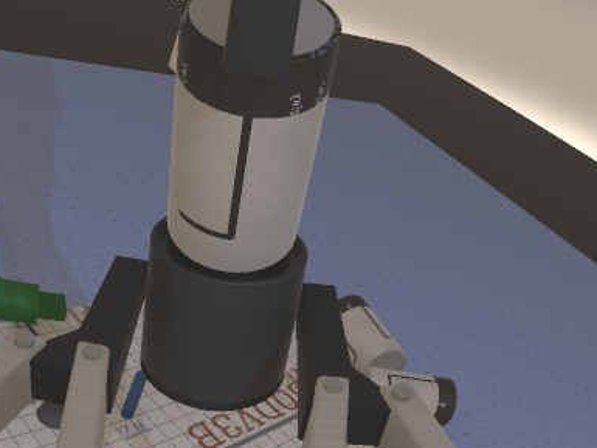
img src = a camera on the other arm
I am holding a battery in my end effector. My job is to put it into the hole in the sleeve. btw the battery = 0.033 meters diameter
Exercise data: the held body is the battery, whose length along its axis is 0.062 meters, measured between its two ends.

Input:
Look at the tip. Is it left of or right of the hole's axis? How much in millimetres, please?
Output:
0.1 mm left

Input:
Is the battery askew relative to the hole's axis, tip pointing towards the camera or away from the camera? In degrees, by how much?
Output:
19.5° away

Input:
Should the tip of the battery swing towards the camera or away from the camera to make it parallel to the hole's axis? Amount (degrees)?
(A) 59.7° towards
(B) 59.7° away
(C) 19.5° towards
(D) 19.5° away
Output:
C
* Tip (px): [232, 223]
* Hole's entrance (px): [229, 241]
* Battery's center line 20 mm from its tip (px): [240, 165]
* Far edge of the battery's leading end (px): [238, 179]
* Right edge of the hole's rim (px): [294, 250]
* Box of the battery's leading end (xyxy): [167, 178, 296, 273]
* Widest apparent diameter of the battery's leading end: 130 px
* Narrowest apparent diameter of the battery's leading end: 93 px
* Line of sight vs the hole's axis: 61.6°
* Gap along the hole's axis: 5.4 mm
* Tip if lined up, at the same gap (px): [232, 223]
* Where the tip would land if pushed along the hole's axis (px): [229, 241]
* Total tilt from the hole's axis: 19.5°
